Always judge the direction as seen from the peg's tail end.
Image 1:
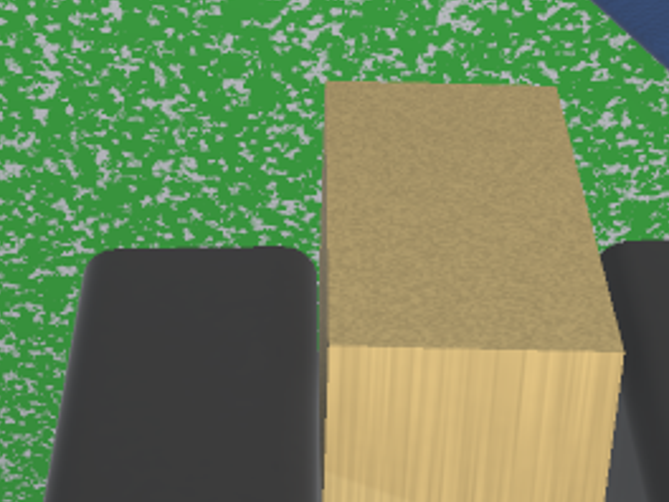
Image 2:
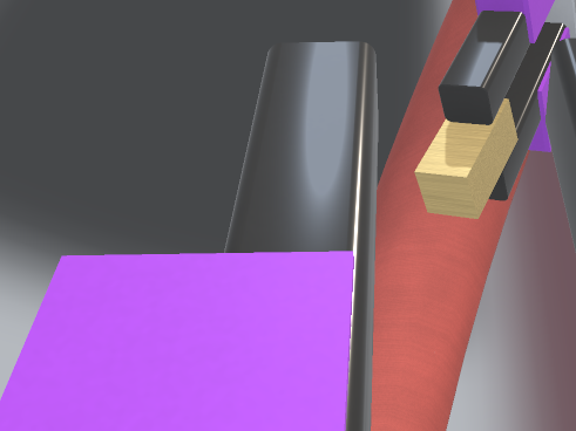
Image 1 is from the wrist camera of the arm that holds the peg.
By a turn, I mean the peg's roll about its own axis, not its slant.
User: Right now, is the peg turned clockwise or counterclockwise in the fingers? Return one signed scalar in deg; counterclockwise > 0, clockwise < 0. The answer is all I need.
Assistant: -2
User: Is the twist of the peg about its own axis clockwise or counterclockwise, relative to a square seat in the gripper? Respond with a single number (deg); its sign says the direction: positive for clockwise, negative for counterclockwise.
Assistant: 2
